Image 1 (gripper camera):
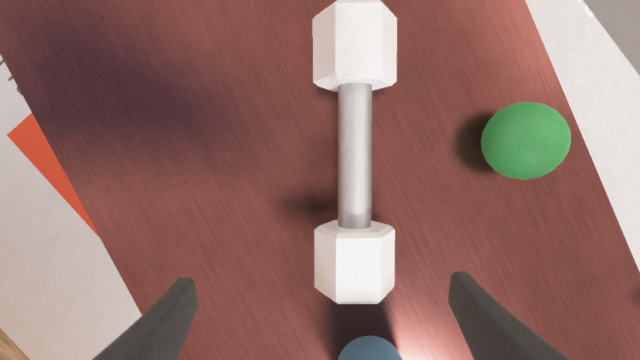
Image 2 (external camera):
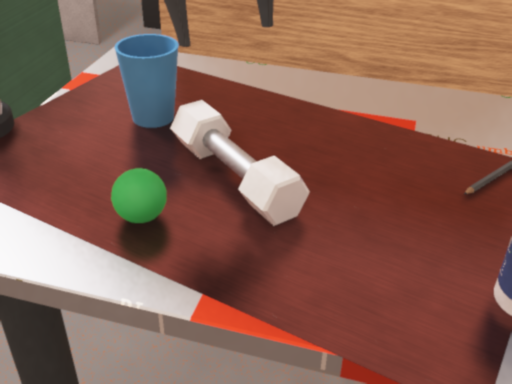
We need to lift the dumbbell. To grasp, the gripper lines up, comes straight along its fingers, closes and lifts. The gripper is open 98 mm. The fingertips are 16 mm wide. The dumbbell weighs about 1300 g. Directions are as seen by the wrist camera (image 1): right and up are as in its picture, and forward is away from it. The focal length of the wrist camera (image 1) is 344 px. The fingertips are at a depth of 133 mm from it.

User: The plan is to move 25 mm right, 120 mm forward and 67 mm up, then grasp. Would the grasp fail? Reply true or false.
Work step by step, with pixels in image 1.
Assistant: Open fingertips: (288, 148) and (421, 145)
Their height above the table: 18 mm
Way in: clear.
The fingers overlap it by 22 mm from their tips.
Width at the pads: 23 mm
Once gripped, the pads press on it head-on.
Weight: about 1300 g
Center of mass: (354, 156)
The pads can hold that.
Answer: false

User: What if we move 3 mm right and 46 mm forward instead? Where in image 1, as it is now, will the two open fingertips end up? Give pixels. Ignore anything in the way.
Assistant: (233, 263) and (421, 259)

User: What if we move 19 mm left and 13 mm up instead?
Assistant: (146, 258) and (399, 253)

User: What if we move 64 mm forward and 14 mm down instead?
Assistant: (236, 280) and (407, 276)
